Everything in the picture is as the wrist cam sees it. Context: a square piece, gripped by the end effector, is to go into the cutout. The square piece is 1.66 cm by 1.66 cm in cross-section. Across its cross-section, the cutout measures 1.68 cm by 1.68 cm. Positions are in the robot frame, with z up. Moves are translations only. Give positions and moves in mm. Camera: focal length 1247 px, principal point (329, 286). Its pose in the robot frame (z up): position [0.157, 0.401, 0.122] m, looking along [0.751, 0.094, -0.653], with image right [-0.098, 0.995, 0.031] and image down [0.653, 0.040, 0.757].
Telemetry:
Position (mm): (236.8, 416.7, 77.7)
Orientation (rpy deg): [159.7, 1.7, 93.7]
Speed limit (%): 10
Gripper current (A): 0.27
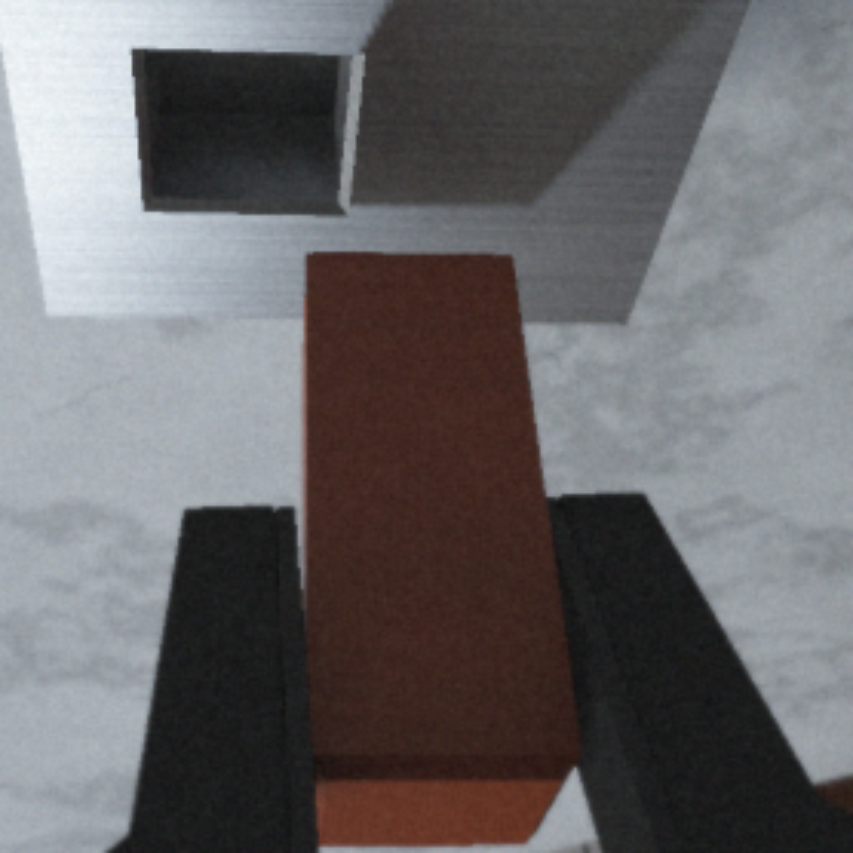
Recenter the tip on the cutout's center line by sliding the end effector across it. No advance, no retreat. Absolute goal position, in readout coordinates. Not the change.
(228.3, 403.0, 77.7)
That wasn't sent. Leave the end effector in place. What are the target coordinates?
(236.8, 416.7, 77.7)
